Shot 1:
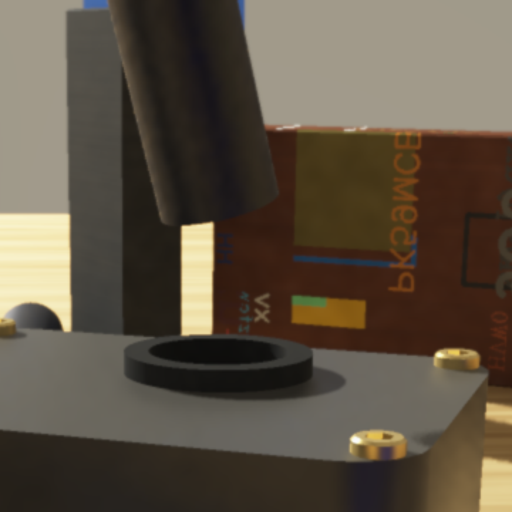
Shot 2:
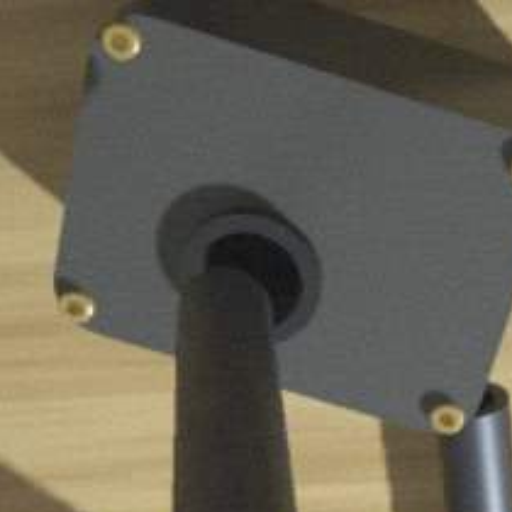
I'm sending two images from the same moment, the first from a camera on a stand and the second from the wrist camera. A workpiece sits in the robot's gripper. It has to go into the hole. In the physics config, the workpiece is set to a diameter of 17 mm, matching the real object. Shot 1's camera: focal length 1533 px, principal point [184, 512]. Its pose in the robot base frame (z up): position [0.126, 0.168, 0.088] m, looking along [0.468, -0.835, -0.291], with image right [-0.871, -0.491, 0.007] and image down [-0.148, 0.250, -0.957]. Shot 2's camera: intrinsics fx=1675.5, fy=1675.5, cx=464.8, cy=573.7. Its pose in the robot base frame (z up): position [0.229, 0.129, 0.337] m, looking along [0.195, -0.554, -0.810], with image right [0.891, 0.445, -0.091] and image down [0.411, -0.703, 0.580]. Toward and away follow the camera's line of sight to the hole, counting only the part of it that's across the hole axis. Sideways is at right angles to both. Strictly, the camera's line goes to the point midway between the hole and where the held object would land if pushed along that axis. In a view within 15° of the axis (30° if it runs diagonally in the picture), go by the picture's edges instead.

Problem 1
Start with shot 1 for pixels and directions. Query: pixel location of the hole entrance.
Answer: [218, 350]

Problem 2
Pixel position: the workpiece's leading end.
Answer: [219, 206]

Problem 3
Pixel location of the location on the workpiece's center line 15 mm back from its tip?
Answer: [195, 100]

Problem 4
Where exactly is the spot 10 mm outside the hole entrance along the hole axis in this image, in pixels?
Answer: [219, 283]

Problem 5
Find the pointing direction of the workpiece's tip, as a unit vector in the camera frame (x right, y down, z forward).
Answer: [0.23, 0.89, 0.40]

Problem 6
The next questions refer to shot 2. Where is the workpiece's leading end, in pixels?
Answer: [224, 312]

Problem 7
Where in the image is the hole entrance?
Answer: [249, 281]

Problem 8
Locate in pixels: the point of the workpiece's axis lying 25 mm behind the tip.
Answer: [226, 359]

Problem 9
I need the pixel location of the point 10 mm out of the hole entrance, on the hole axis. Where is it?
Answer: [239, 305]

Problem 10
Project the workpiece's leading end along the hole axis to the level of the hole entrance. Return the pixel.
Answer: [247, 261]

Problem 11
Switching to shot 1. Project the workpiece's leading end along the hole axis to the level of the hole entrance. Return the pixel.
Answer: [217, 356]

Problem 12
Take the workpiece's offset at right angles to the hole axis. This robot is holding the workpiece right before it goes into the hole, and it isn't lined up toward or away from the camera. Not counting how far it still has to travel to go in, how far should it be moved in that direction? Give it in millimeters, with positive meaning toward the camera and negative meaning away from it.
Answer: -4.3 mm

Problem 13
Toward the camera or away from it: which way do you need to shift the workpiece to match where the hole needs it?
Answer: Away

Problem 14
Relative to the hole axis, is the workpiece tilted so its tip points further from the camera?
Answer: yes

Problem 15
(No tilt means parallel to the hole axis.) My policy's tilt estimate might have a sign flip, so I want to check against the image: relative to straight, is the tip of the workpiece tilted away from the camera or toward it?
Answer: The tip is tilted away from the camera.

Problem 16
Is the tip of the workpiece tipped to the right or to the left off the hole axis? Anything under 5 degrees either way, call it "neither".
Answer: right

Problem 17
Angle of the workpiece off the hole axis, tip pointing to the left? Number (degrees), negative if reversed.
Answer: -14
